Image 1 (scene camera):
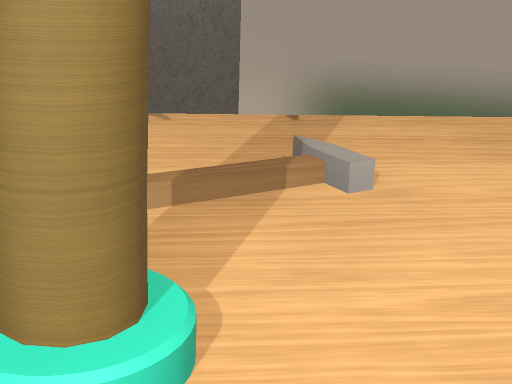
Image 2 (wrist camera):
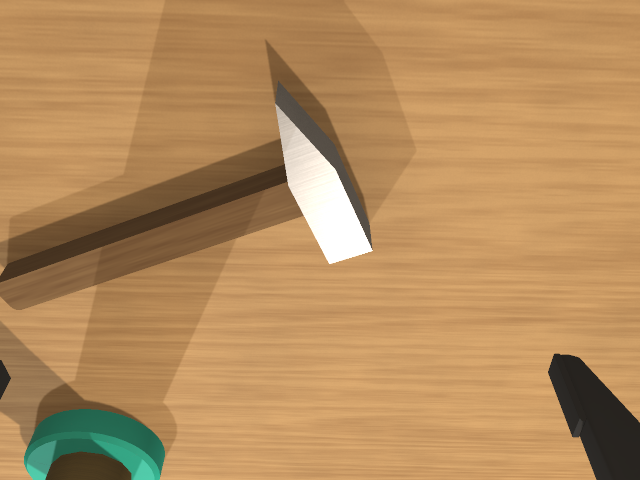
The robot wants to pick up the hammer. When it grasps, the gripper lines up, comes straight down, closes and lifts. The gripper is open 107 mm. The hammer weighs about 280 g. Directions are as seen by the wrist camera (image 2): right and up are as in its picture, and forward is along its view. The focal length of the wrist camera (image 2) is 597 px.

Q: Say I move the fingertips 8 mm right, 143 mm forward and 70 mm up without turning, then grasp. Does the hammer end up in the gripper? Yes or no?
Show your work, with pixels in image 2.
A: Open fingertips: [197, 138] and [442, 134]
Their height above the table: 6 mm
Way in: clear.
The fingers overlap it by 15 mm from their tips.
Width at the pads: 16 mm
Once gripped, the pads press on it about 15° from head-on.
Weight: about 280 g
Center of mass: [301, 195], 28 mm horizontally from the middle of where it's gripped
The pads can hold that.
Answer: Yes

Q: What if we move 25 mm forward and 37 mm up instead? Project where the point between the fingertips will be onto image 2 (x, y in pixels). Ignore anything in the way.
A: [284, 186]

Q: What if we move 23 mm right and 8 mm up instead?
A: [396, 322]

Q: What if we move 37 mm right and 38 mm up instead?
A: [466, 174]

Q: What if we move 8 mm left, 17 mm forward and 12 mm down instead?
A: [248, 401]

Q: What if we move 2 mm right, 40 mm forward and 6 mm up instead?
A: [296, 309]

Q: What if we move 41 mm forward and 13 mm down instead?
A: [288, 381]
